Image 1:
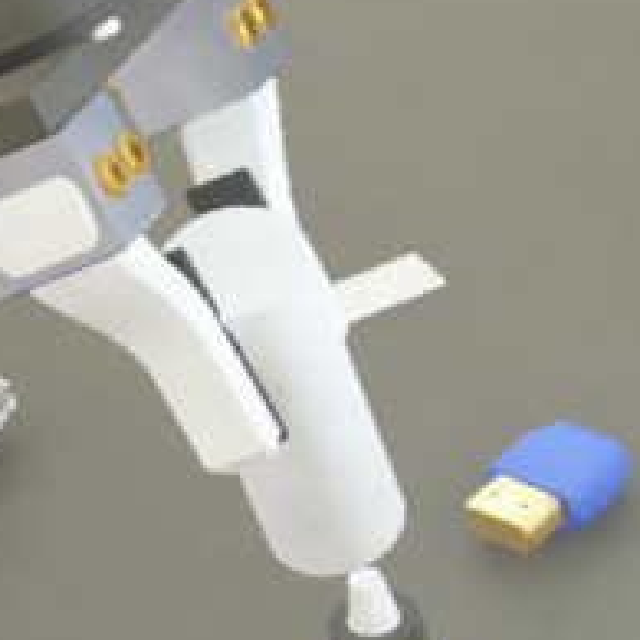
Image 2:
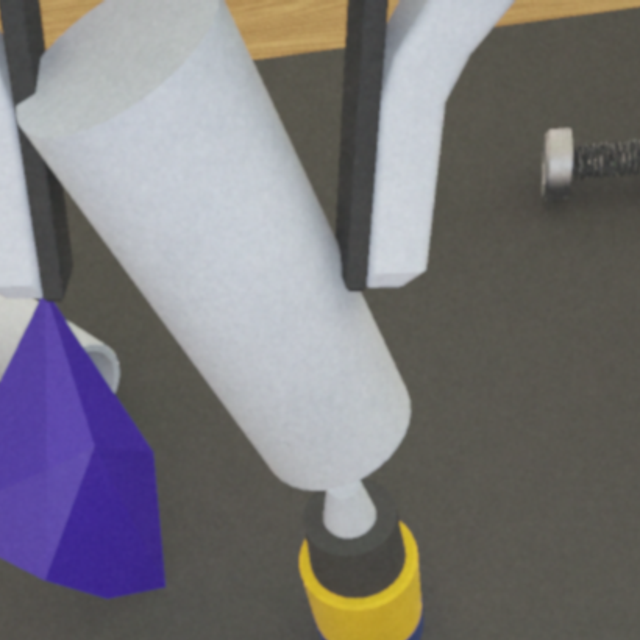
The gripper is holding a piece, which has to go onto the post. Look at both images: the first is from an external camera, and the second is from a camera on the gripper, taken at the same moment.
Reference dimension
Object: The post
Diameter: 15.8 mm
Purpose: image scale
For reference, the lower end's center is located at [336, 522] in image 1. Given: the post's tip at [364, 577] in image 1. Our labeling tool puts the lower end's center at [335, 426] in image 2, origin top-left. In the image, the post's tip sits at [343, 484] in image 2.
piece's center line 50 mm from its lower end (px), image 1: [243, 295]
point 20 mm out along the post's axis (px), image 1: [341, 473]
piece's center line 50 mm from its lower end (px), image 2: [149, 113]
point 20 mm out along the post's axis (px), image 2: [326, 395]
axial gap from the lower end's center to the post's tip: 10.6 mm
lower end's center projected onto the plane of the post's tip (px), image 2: [343, 470]
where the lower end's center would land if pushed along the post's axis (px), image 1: [349, 576]
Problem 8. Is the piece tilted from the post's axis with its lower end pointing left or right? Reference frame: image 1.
right
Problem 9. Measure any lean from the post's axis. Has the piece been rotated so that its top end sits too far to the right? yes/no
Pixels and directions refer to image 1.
no
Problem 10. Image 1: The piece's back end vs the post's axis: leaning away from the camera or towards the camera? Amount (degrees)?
towards, 12 deg
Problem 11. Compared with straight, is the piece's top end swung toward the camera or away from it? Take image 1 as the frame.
The top end is swung toward the camera.
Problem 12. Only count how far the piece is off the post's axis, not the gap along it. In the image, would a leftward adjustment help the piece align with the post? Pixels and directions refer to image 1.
No
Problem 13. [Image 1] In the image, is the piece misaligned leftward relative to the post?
Yes
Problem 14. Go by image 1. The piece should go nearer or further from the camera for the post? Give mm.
Nearer, 1.1 mm.
